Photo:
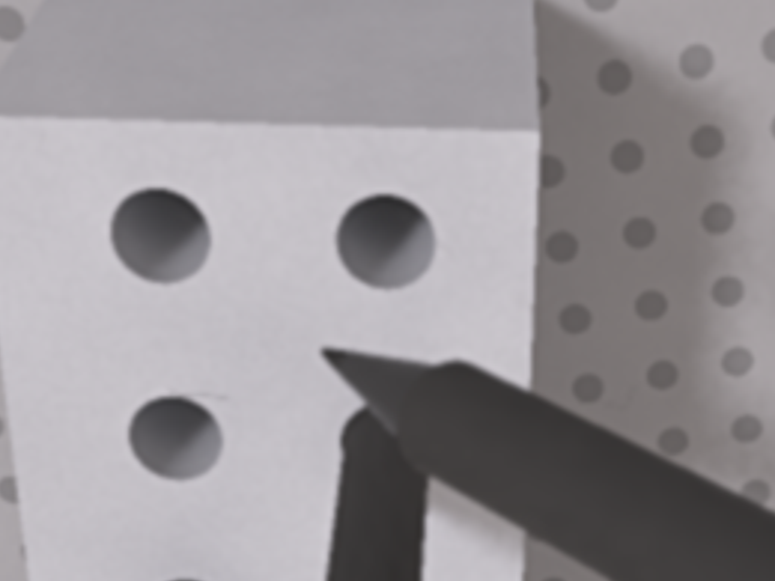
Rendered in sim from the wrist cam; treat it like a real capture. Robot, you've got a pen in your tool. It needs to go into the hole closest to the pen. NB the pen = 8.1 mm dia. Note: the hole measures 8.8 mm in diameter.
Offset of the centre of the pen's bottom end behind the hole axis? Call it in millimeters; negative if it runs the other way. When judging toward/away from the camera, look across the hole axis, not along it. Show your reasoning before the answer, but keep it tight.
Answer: Leading end at [324, 351], hole at [386, 242]
Gap along the axis ≈ 30.3 mm
Pushed straight in, it lands at [349, 201]
Its miss has a component of 34.6 px toward the viewer
Scale that way ≈ 11.03 px/mm
Offset = 34.6 / 11.03 = 3.1 mm
Answer: -3.1

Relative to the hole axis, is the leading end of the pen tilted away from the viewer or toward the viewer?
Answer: away

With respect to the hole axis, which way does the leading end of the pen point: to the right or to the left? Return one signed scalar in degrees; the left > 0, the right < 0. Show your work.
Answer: Leading end at [324, 351]
30 mm back along its center line: [562, 478]
If it were straight, that would be at [290, 558]
The difference has a component of 258.6 px to the right
At about 15.94 px/mm, that's 258.6 / 15.94 = 16.2 mm
Its rear end leans asin(16.2 / 30) = 33° that way, so its leading end points to the left
Answer: +33

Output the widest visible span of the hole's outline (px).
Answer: 101 px

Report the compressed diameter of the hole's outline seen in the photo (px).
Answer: 95 px

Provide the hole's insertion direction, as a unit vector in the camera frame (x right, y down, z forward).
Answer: [-0.01, -0.59, 0.81]
